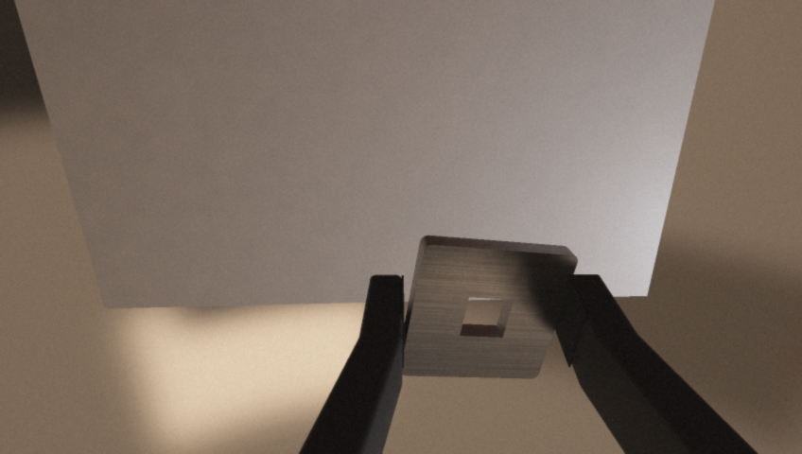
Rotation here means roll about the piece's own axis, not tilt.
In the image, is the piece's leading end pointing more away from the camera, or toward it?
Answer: Away
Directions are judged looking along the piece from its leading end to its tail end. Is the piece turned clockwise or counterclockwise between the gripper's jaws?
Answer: Counterclockwise
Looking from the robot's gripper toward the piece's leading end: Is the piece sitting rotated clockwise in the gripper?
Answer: Yes
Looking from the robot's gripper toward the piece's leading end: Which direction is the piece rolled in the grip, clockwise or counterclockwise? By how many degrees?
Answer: Clockwise, 9 degrees
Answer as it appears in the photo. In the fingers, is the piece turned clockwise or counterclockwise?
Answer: Clockwise
